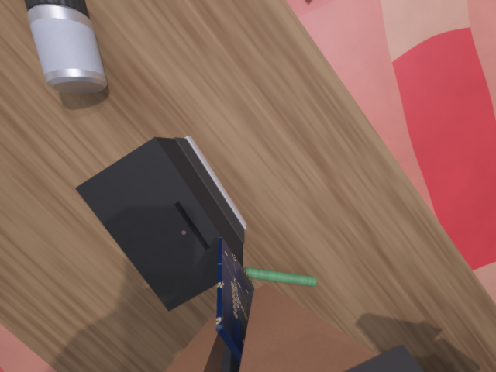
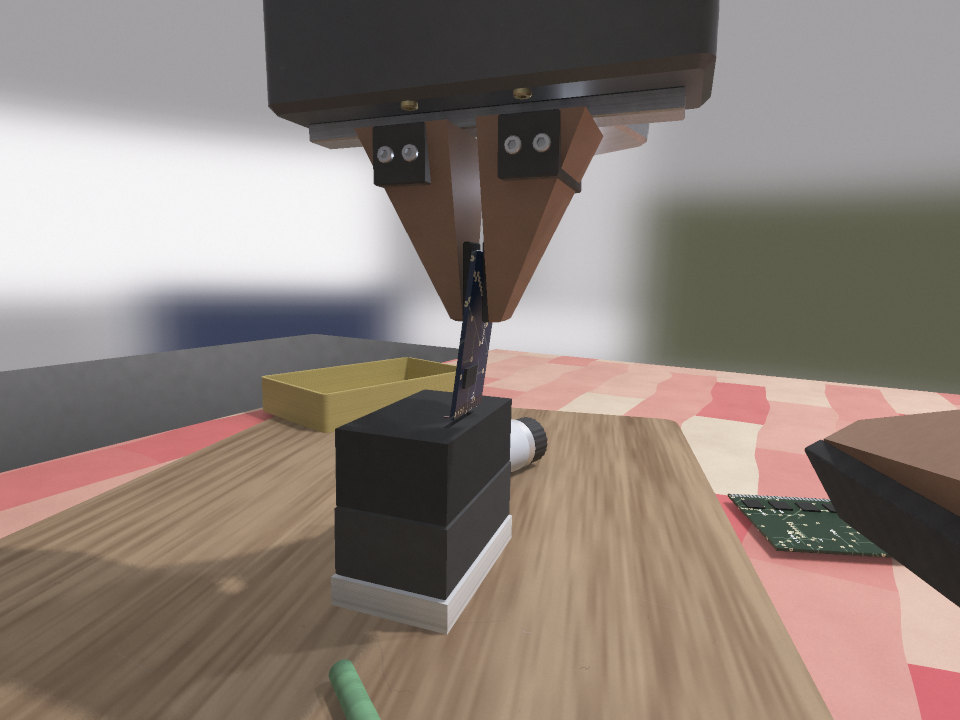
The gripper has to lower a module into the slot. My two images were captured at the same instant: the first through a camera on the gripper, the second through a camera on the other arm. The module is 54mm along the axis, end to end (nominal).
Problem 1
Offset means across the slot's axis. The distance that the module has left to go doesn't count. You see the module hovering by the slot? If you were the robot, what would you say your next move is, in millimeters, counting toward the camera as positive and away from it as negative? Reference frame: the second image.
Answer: -23.2 mm

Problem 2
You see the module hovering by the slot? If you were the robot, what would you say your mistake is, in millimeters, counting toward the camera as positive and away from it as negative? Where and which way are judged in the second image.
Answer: +23.2 mm

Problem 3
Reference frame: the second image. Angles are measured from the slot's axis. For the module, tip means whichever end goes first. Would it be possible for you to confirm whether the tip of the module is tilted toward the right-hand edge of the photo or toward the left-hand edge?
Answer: It is tilted toward the left-hand edge.

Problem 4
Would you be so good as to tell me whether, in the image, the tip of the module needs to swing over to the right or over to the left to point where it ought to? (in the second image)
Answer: It needs to swing 6.3° over to the right.

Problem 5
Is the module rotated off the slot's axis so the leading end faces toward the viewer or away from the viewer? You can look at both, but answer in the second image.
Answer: Away

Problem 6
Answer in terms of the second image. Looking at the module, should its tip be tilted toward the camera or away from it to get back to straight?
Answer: toward

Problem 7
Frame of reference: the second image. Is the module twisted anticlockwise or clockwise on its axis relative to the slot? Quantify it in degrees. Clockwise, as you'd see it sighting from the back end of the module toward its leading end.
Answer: 0.0°
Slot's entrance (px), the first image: (192, 227)
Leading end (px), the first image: (235, 260)
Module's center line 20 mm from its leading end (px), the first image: (239, 285)
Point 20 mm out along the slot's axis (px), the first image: (180, 246)
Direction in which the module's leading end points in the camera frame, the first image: [-0.12, -0.12, 0.99]
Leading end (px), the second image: (466, 411)
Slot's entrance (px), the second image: (457, 418)
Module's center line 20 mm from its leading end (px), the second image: (474, 353)
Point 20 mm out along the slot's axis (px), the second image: (458, 367)
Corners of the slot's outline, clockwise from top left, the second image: (441, 427), (467, 410), (472, 411), (447, 427)
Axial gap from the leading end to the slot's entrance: 9.0 mm
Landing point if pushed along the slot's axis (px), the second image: (465, 437)
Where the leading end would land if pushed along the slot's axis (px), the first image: (236, 250)

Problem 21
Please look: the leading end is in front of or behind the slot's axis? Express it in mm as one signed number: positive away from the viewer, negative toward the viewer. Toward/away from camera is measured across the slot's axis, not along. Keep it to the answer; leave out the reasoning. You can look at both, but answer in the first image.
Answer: 5.1

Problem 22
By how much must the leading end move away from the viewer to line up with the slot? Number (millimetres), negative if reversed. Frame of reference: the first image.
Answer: -5.1
